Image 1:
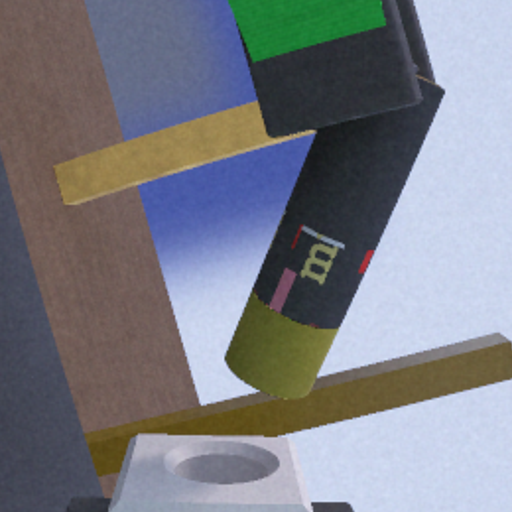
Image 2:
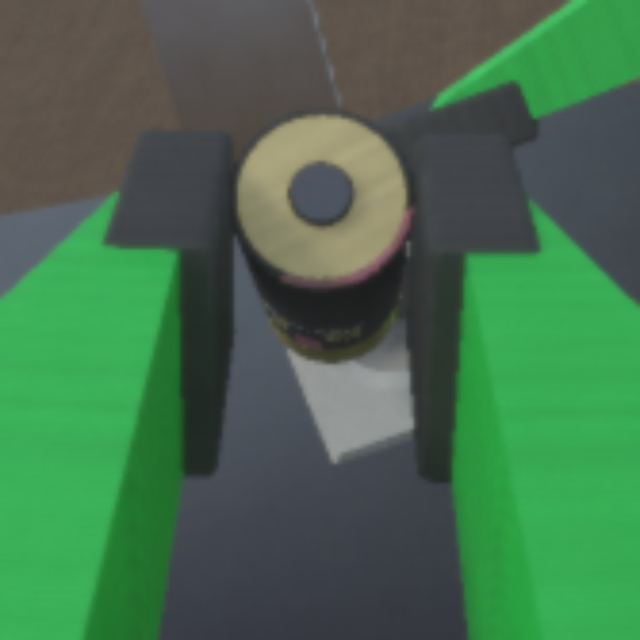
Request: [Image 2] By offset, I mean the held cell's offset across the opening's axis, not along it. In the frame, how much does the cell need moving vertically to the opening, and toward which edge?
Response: 5.0 mm, toward the bottom edge

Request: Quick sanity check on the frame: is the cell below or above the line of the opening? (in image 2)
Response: Above

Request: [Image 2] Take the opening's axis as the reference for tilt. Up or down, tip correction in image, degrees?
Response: Up 22.0°

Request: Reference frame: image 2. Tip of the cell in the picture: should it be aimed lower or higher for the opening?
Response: higher

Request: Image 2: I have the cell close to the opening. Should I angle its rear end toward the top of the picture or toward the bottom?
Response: Bottom

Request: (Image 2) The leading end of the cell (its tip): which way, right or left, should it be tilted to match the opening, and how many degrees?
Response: Right, 3.5°

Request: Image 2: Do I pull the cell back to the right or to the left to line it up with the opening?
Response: right

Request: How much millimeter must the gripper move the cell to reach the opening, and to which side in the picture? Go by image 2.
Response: 5.6 mm to the right
